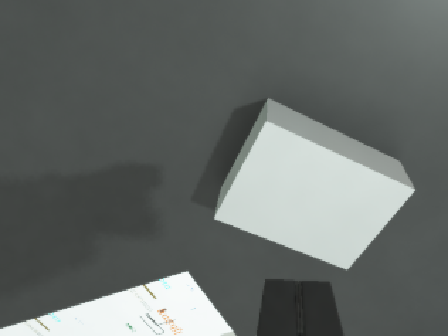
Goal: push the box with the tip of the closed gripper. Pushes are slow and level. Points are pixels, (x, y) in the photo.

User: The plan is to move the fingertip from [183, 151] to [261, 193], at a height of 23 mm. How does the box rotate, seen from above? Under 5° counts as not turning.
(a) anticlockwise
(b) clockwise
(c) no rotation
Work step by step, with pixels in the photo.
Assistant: In the photo, it goes mostly right.
The center of mass is at [309, 188]. Projected to the push's height, it's at [310, 195].
The push's line passes below the center of mass.
Pushing right, below the center of mass, turns it counterclockwise.
Answer: a
